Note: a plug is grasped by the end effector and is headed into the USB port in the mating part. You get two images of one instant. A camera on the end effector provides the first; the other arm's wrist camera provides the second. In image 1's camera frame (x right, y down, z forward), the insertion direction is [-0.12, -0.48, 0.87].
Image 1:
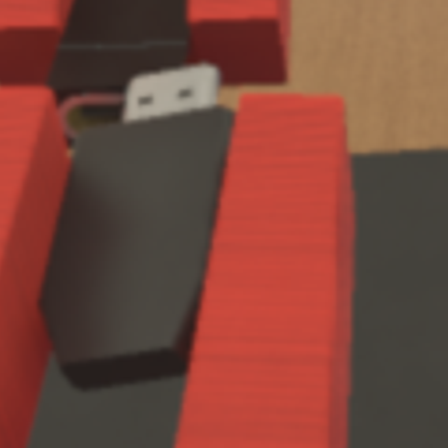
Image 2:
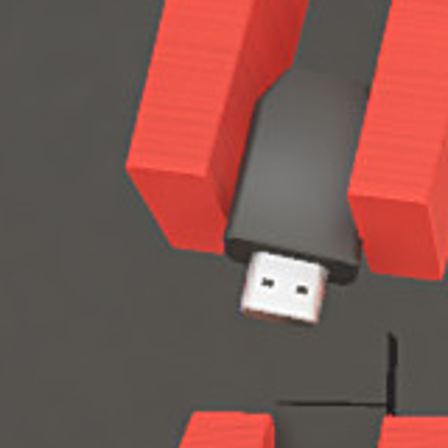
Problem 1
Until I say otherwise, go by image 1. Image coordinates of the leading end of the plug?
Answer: (175, 79)
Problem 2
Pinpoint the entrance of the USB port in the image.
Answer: (116, 117)
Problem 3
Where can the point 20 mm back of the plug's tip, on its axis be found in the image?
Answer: (144, 257)
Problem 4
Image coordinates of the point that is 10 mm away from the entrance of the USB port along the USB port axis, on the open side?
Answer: (103, 174)
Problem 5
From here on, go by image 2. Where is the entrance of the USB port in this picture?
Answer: (338, 333)
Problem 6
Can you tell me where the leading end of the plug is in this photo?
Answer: (278, 318)
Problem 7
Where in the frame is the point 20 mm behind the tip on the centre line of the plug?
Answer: (311, 162)
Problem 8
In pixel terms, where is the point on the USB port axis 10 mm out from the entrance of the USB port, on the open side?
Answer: (341, 244)
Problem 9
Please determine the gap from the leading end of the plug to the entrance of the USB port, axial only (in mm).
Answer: 0.9
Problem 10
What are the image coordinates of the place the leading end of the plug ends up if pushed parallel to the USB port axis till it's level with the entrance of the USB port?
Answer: (278, 326)
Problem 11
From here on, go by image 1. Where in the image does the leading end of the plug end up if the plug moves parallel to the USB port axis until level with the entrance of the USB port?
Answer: (176, 75)
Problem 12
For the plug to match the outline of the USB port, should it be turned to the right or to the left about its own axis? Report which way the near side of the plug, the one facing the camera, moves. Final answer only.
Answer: Right
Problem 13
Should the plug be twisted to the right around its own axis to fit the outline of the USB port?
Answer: Yes
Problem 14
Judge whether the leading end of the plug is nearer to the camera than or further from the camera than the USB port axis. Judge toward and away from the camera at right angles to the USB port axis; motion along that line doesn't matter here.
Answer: Nearer
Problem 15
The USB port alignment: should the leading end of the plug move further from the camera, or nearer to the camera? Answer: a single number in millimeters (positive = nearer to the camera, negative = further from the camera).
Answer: -5.4
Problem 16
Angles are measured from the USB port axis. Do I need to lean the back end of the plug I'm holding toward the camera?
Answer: Yes.
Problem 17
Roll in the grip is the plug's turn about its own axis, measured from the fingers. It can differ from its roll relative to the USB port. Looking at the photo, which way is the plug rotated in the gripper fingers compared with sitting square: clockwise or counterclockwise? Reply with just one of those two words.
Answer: counterclockwise
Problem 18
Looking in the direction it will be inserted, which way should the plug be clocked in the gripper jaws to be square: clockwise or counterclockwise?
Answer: Clockwise
